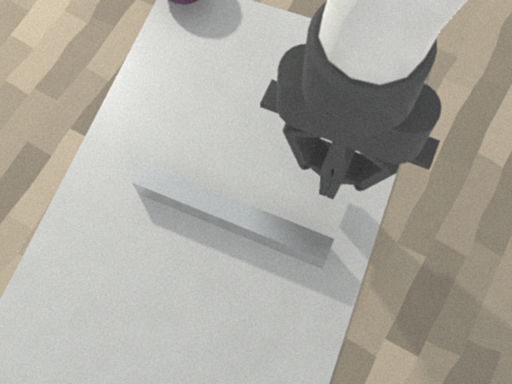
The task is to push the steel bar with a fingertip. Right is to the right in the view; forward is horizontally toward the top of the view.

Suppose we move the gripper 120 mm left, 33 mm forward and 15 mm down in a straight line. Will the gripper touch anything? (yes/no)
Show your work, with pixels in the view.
Path of the gripper's tip: (331, 184) to (177, 154)
Height above the table: 20 mm to 5 mm
Nothing is in the way.
Answer: no
